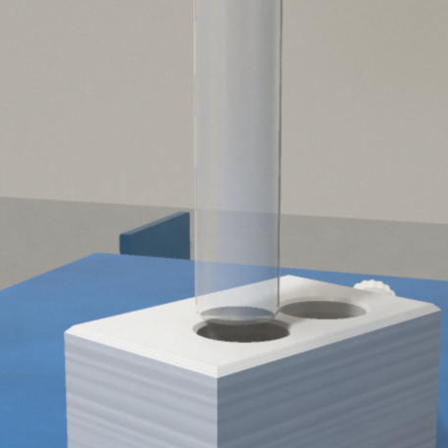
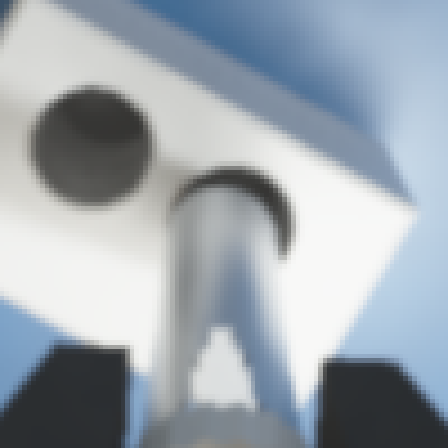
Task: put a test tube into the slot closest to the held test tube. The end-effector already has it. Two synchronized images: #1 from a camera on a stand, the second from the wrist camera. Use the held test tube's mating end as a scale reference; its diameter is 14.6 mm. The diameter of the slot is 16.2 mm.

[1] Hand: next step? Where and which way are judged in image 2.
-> Move the test tube 1.7 mm right and 1.5 mm up in the image. Then guide it straight in.
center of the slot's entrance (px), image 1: (243, 328)
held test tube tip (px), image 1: (237, 315)
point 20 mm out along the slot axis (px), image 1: (243, 214)
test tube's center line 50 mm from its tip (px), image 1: (238, 20)
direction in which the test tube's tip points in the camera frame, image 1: [0.01, 0.98, 0.22]
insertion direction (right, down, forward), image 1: [0.01, 0.98, 0.22]
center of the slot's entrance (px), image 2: (232, 226)
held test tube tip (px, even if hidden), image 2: (220, 240)
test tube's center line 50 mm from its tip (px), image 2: (220, 337)
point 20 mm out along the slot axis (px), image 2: (233, 259)
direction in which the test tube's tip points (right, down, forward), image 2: [0.00, -0.20, 0.98]
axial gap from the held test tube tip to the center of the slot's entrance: 1.9 mm
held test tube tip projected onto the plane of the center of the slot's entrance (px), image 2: (220, 237)
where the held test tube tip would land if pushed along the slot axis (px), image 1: (237, 325)

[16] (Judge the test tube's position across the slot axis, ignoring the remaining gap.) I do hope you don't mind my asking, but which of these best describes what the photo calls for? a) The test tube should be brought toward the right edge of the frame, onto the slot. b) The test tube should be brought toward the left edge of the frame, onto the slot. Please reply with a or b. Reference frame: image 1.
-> a

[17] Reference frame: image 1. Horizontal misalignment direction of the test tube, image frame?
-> left
